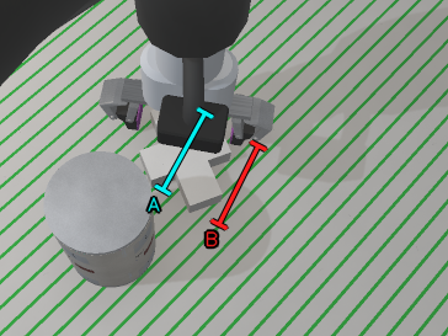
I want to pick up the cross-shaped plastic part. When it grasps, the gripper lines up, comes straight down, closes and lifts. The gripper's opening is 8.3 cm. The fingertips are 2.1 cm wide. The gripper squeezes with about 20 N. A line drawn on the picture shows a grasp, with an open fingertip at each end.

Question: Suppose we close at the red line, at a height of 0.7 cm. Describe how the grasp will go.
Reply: A finger catches its edge, and pushes it aside.
